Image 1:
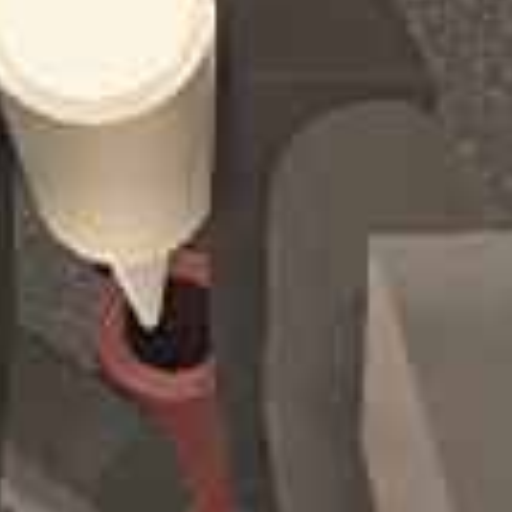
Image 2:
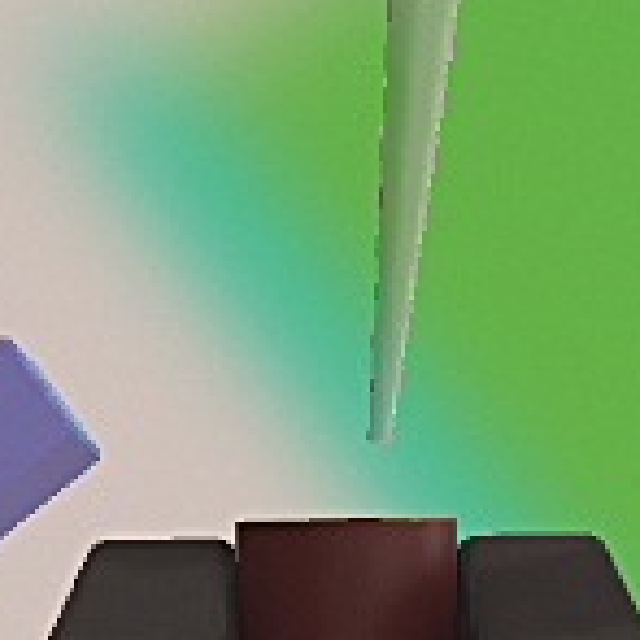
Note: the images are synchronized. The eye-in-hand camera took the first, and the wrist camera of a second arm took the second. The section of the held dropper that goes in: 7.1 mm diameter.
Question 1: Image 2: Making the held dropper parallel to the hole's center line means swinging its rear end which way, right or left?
left

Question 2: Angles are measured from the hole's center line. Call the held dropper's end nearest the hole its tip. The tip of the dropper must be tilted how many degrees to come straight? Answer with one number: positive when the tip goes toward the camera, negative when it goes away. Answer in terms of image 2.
-2°

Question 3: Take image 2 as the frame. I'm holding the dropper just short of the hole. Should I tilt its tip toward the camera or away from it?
Away from the camera.

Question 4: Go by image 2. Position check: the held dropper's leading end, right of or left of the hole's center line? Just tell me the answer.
right

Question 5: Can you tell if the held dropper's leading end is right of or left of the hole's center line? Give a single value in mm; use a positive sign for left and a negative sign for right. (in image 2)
-2

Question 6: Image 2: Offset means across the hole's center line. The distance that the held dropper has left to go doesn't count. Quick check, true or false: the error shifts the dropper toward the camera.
True

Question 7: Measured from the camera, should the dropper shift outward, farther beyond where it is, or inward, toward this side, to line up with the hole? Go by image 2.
Outward
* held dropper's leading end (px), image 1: (149, 319)
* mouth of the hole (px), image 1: (172, 323)
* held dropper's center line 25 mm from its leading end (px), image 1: (139, 262)
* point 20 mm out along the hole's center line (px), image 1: (177, 255)
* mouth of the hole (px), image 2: (346, 520)
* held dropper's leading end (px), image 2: (379, 442)
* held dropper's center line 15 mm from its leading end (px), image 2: (402, 211)
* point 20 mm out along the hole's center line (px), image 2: (342, 211)
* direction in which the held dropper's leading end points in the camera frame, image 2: [-0.10, 0.99, 0.07]
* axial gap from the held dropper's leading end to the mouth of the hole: 5 mm
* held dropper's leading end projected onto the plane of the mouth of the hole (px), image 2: (380, 520)
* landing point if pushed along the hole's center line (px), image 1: (149, 335)
